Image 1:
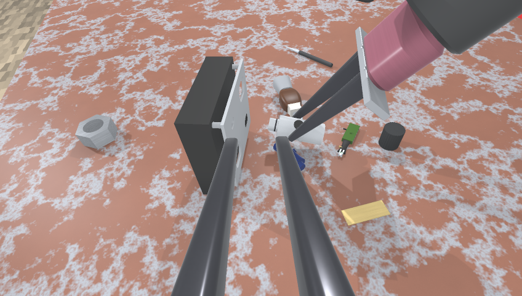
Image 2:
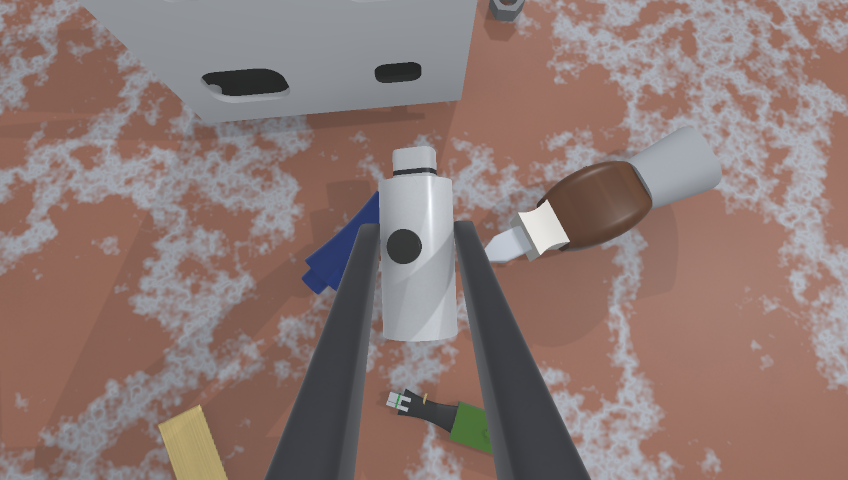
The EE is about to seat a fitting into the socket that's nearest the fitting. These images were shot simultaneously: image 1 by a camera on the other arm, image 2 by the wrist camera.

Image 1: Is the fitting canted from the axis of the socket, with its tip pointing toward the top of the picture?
Yes

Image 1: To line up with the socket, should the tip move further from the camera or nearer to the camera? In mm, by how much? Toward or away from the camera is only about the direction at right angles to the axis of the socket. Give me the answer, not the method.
Nearer, 6.4 mm

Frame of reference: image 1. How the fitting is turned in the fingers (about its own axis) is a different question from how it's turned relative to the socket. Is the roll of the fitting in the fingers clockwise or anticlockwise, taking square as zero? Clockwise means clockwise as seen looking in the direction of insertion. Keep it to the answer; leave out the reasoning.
Anticlockwise

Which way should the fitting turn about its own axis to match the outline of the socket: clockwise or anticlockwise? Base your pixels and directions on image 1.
Clockwise

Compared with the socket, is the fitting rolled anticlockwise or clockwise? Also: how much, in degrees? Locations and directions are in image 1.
Anticlockwise, 20°

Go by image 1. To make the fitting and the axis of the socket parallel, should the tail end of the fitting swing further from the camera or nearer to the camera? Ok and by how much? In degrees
Nearer, 4°

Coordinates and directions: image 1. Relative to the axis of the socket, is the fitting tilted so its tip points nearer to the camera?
Yes
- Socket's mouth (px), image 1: (246, 120)
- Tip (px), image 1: (268, 123)
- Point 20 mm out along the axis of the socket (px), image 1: (263, 121)
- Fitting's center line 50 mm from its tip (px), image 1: (312, 132)
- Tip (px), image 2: (414, 150)
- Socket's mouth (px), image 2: (398, 73)
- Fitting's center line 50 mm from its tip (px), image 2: (419, 300)
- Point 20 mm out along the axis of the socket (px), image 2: (403, 128)
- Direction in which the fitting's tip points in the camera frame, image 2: [-0.03, -1.00, 0.03]
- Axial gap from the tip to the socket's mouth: 25.0 mm
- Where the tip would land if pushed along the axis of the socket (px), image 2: (407, 83)
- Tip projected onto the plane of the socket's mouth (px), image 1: (247, 123)

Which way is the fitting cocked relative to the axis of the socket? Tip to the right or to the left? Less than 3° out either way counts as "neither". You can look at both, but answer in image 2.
Right

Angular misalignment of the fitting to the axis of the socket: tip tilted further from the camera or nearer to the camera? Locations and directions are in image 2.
Nearer

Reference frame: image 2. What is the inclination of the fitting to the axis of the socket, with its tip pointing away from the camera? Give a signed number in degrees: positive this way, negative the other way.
-10
